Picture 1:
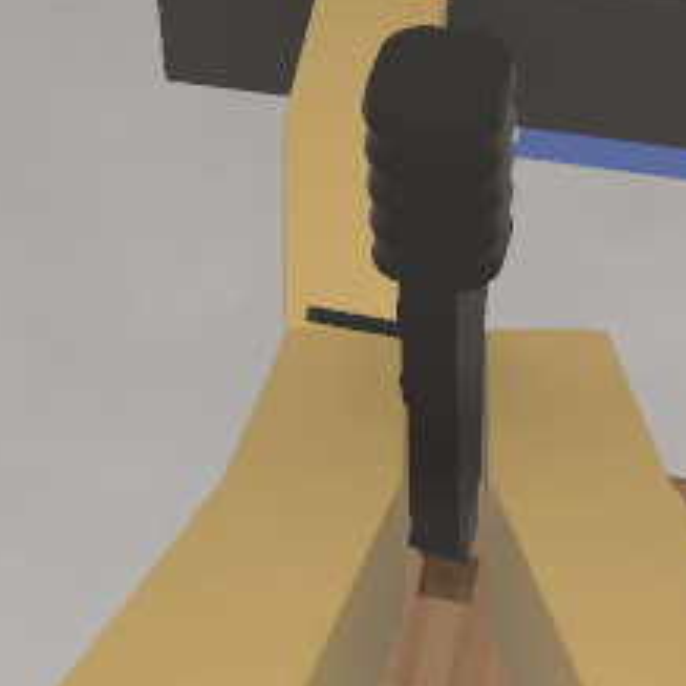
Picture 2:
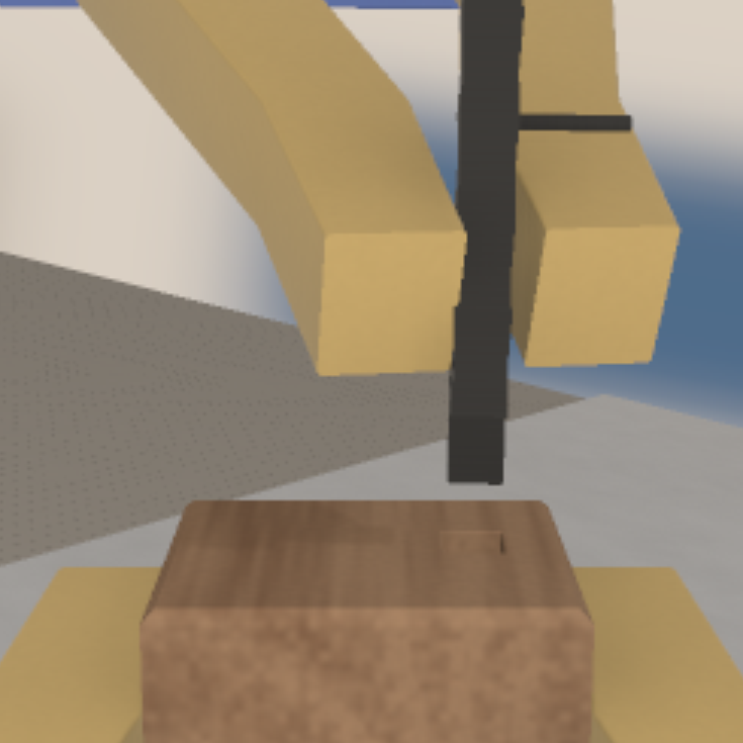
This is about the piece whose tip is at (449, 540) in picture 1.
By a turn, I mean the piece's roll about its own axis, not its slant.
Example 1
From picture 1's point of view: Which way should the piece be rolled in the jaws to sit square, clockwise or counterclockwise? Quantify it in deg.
13 degrees counterclockwise
